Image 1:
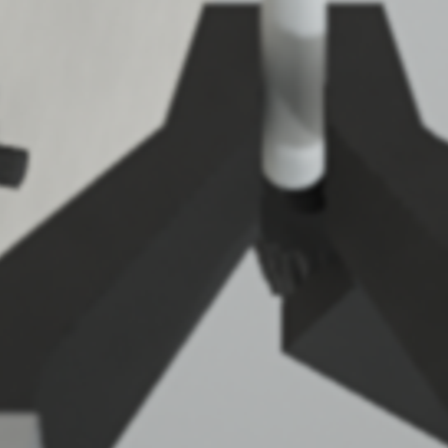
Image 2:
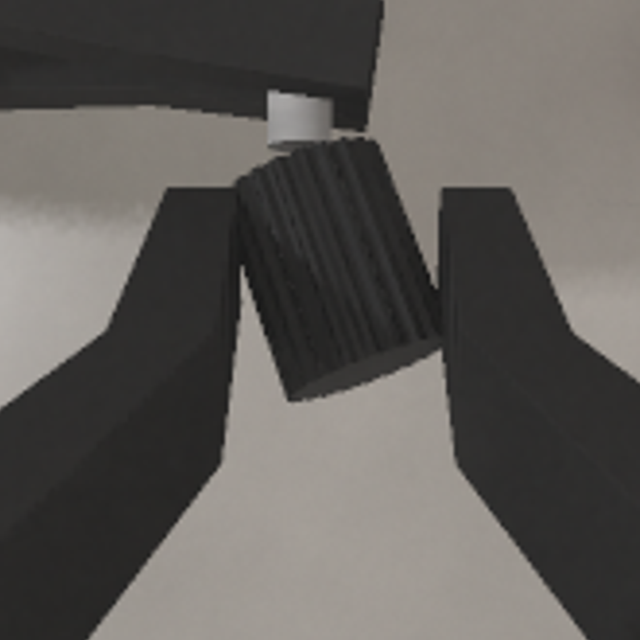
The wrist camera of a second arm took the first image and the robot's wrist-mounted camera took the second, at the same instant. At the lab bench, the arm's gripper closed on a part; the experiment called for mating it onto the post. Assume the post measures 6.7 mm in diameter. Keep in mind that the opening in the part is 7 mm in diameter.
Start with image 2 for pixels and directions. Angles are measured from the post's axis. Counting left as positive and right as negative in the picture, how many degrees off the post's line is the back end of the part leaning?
-20°
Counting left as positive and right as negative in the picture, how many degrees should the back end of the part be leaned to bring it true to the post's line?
20°
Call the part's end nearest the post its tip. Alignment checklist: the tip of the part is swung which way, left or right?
left
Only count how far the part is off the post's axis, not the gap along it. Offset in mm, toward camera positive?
1.9 mm
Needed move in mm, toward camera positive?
-1.9 mm
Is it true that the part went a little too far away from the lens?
No
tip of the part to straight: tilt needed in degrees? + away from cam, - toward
-7°
